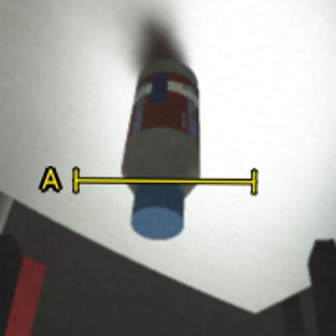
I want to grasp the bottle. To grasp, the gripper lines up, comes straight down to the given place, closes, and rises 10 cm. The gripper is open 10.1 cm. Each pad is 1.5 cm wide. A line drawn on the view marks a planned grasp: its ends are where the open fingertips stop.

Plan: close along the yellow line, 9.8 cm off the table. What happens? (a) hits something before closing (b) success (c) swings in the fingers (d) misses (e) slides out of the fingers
b
